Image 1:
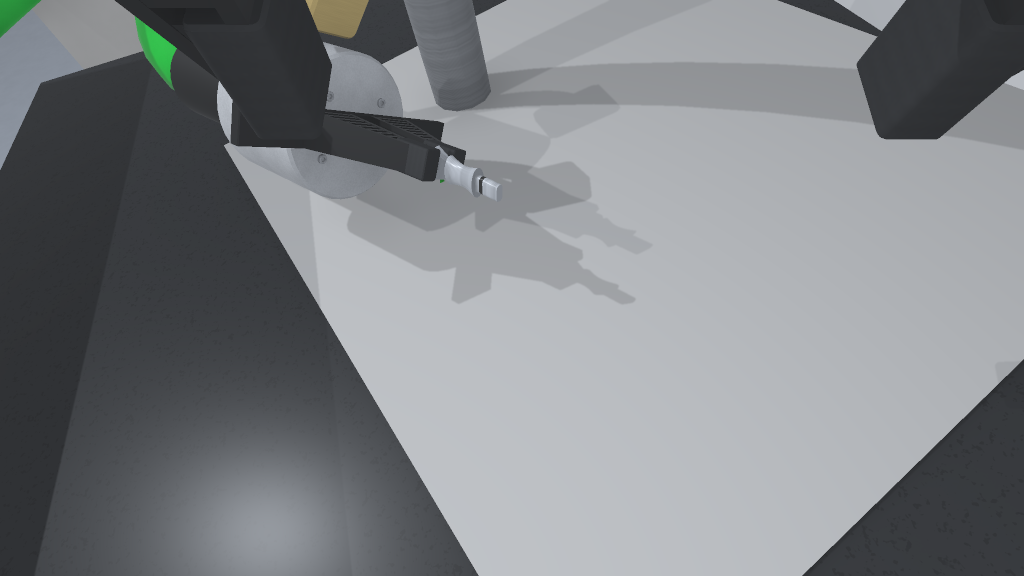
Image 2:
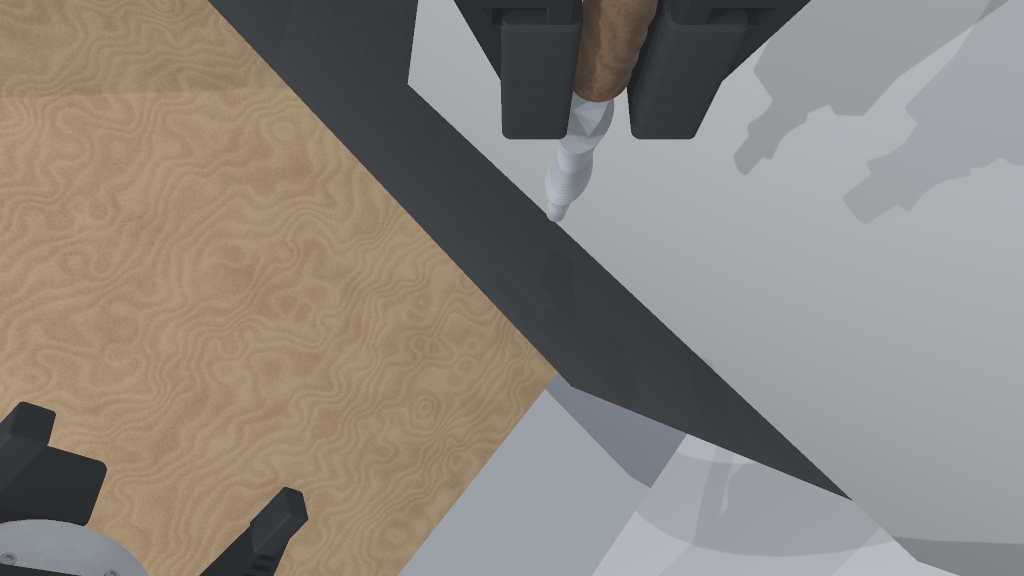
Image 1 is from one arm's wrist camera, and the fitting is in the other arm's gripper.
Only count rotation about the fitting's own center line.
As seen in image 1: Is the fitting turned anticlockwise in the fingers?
yes

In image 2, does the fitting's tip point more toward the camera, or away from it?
away

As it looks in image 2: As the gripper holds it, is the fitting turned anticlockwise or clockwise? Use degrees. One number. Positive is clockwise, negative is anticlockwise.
+22

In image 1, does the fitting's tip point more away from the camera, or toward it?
toward
